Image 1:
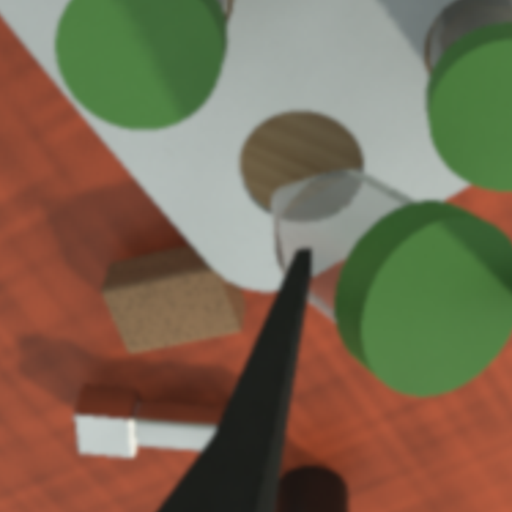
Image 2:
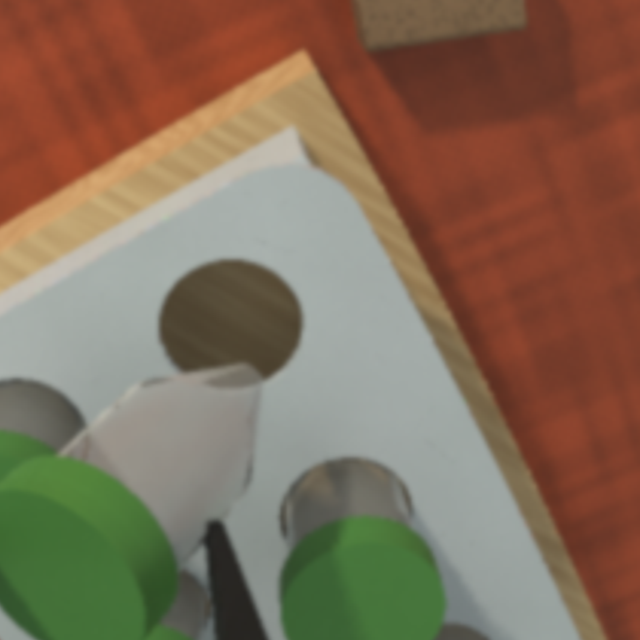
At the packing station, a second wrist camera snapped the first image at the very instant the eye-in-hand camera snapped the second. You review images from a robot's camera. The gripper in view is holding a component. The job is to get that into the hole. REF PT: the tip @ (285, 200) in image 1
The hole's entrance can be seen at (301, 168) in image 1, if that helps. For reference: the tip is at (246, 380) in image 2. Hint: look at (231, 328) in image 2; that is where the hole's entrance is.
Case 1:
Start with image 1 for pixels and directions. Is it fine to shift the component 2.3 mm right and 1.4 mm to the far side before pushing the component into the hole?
Not yet. Swing the component's rear end 26.9° left and 12.8° to the far side, pivoting on its tip. Then make that move, and slide it straight in.
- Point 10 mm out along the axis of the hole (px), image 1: (299, 194)
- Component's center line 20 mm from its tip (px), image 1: (342, 239)
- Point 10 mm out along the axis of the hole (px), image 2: (232, 354)
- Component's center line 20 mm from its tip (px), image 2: (177, 452)
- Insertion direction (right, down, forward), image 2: [0.09, -0.44, 0.89]
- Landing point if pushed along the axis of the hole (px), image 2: (243, 338)
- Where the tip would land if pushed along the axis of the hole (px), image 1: (289, 159)
